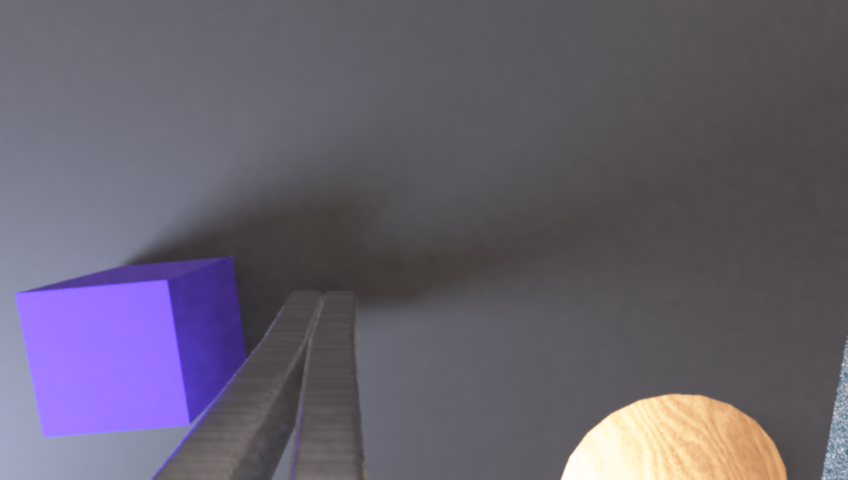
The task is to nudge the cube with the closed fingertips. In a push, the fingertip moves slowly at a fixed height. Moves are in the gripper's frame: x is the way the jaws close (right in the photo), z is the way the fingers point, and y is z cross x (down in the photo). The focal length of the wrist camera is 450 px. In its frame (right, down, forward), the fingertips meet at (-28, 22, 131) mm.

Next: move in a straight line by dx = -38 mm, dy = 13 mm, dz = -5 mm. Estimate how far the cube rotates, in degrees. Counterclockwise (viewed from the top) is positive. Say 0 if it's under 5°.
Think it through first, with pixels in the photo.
The push goes from (326, 315) to (199, 359).
In the photo, it goes mostly left.
The center of mass is at (149, 335). Projected to the push's height, it's at (163, 328).
The push's line passes below the center of mass.
Pushing left, below the center of mass, turns it clockwise.
Answer: -34
